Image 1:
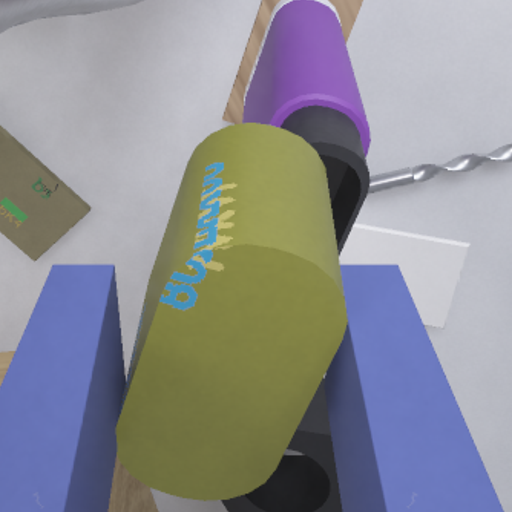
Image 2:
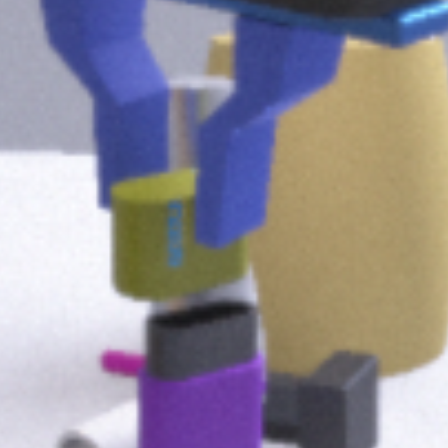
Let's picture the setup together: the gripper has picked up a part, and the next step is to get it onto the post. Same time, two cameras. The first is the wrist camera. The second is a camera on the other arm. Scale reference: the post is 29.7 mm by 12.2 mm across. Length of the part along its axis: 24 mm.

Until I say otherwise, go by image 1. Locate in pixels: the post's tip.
(299, 238)
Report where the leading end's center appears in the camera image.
(232, 241)
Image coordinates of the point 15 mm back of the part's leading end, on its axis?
(227, 323)
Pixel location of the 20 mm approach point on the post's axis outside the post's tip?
(304, 338)
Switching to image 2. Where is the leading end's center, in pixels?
(180, 279)
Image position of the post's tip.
(202, 314)
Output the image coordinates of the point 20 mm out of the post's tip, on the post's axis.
(204, 232)
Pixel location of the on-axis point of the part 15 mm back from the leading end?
(181, 219)
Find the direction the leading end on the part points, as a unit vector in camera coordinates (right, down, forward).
[-0.07, 0.96, 0.28]
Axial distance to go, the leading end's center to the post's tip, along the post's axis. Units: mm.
6 mm
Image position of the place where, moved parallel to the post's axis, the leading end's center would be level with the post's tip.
(180, 302)
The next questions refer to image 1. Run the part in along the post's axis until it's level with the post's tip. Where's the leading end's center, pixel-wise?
(235, 217)
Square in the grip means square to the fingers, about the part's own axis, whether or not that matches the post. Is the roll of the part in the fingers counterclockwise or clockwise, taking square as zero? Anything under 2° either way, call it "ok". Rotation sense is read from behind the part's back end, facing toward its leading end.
Clockwise
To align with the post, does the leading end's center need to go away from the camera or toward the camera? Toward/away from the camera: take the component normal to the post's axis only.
Away
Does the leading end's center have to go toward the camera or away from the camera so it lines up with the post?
Away
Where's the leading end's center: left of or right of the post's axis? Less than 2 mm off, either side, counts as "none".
Left
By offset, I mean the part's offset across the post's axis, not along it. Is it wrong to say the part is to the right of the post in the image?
Yes
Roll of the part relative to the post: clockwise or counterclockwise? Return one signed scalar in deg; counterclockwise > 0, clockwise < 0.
0
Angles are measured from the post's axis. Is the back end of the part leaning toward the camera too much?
No
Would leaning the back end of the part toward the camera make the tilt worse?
No
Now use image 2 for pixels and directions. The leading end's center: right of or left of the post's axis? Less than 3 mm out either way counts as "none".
Left
